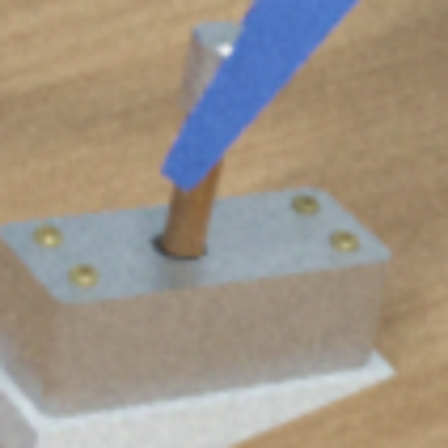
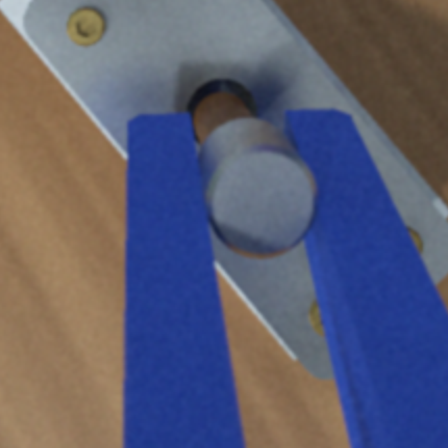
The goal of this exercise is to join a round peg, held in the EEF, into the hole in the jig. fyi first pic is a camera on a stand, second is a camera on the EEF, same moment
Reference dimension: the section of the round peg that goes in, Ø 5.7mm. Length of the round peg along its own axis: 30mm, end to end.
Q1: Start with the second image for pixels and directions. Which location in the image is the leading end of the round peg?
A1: [221, 120]
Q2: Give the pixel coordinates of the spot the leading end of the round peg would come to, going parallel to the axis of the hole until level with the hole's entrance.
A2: [221, 119]
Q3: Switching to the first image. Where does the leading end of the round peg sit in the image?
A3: [182, 245]
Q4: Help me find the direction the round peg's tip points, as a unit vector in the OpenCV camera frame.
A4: [-0.23, 0.86, 0.45]
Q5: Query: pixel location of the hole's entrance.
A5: [179, 246]
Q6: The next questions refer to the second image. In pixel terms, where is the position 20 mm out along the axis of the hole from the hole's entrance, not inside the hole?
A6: [246, 153]
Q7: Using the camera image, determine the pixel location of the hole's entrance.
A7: [221, 115]
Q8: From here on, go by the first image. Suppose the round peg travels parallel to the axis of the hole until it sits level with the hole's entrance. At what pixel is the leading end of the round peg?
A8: [182, 247]
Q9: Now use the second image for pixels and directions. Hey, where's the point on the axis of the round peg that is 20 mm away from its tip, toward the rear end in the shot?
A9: [246, 169]
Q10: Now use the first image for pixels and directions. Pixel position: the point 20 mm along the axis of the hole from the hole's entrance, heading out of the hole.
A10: [201, 107]
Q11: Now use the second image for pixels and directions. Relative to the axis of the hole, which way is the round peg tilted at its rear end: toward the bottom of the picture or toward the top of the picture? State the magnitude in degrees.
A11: 2.7° down
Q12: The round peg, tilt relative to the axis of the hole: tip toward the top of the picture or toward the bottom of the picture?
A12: up
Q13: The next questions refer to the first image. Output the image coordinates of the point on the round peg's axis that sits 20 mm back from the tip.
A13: [212, 108]
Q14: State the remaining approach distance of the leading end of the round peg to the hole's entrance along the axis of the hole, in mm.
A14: 0 mm
